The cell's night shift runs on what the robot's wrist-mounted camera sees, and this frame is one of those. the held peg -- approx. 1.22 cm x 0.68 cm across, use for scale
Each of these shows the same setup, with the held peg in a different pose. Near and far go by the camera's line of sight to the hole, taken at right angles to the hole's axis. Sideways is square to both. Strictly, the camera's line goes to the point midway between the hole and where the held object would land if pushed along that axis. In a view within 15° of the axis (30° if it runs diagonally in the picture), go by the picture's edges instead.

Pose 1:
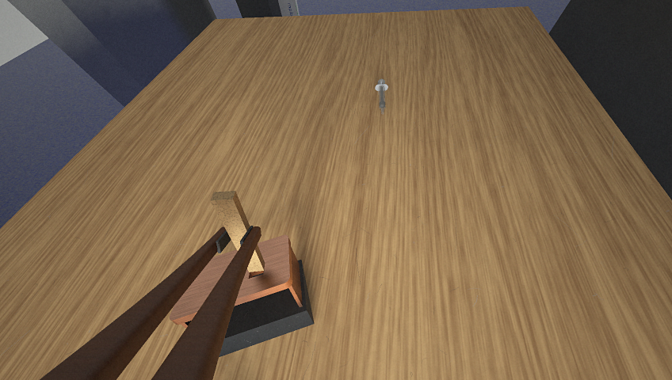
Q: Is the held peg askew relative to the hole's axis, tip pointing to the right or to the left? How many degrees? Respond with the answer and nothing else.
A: Left, 3°

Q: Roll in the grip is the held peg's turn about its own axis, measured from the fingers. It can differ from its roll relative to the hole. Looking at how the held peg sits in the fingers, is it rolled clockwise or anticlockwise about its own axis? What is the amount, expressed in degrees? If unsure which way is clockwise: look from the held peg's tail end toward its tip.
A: Anticlockwise, 5°

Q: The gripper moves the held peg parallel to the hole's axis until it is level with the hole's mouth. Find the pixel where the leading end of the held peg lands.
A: (259, 271)

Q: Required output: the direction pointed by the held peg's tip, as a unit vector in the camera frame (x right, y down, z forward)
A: [-0.02, 0.74, 0.68]

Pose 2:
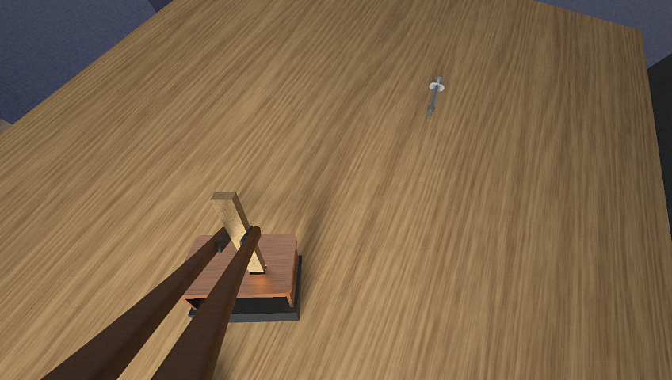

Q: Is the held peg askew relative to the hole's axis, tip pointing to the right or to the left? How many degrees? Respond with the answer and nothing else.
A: 0°

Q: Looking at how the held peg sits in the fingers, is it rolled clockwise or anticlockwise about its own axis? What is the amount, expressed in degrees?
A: 0°

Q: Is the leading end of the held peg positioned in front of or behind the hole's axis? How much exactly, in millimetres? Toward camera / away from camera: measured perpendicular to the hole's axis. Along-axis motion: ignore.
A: 0.0 mm

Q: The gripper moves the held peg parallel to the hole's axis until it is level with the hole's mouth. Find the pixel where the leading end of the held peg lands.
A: (258, 269)

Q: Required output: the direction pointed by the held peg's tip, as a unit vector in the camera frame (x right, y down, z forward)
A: [-0.02, 0.74, 0.68]

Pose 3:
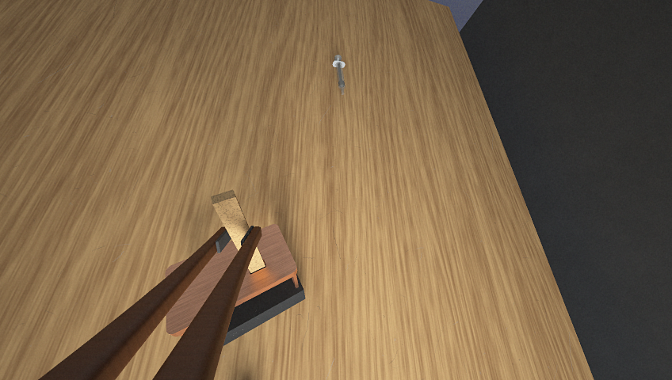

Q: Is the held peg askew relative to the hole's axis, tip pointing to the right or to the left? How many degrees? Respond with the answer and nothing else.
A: 0°

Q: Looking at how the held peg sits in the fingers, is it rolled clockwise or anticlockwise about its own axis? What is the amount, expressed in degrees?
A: Anticlockwise, 29°

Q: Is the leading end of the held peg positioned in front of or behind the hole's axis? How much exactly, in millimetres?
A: Behind, 0.2 mm

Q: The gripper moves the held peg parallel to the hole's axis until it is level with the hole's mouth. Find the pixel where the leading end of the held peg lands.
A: (257, 266)

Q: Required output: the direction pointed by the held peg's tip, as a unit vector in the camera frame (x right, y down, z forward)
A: [-0.03, 0.72, 0.69]

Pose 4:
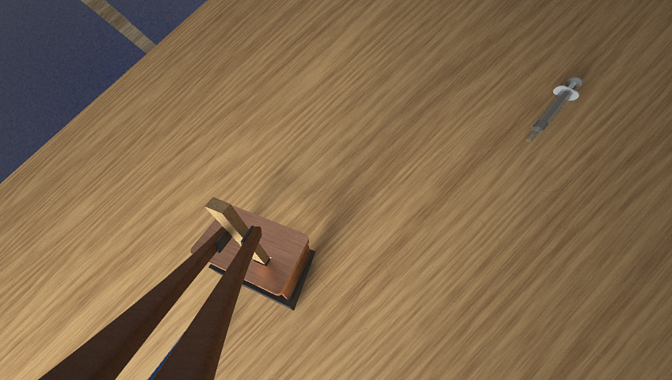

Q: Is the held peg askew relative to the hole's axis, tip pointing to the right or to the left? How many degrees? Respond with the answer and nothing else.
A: 0°

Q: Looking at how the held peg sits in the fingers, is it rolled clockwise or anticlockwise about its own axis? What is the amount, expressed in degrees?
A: Clockwise, 23°

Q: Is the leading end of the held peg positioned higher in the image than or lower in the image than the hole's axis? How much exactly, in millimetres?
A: 0.0 mm

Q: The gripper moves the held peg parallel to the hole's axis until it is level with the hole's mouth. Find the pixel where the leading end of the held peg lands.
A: (262, 259)

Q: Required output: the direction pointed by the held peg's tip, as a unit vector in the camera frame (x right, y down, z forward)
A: [0.00, 0.61, 0.79]
